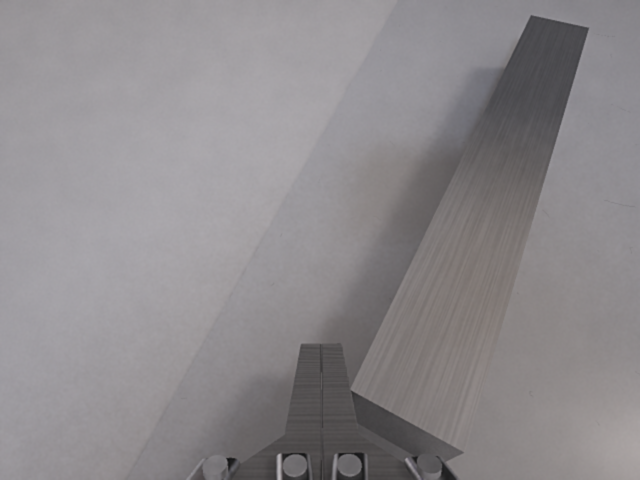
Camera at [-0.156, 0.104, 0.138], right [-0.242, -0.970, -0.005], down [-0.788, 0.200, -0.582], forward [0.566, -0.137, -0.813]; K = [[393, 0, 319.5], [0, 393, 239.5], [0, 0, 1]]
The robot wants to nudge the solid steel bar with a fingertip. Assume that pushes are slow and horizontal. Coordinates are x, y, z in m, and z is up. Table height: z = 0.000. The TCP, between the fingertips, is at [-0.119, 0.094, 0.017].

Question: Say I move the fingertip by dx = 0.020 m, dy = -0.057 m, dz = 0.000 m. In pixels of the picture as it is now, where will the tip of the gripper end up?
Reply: [462, 272]

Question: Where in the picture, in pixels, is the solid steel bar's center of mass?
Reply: [496, 174]

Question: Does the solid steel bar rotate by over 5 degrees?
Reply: Yes.
